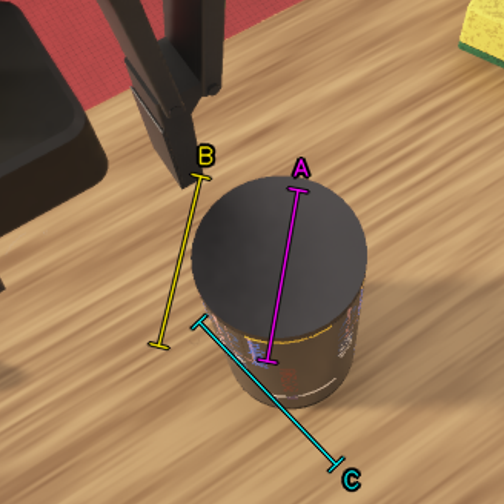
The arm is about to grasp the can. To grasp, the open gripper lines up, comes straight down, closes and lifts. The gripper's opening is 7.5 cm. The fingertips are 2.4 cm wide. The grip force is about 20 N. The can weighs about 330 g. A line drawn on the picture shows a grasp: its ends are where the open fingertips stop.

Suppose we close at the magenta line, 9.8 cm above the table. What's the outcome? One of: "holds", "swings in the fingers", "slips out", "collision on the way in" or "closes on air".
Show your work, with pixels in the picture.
Open fingertips: [267, 361] and [298, 190]
Way in: clear.
The fingers overlap it by 2.4 cm from their tips.
Width at the pads: 6.5 cm
Once gripped, the pads press on it head-on.
Weight: about 330 g
Center of mass: [286, 306], 0.0 cm horizontally from the middle of where it's gripped
The pads can hold that.
Answer: holds
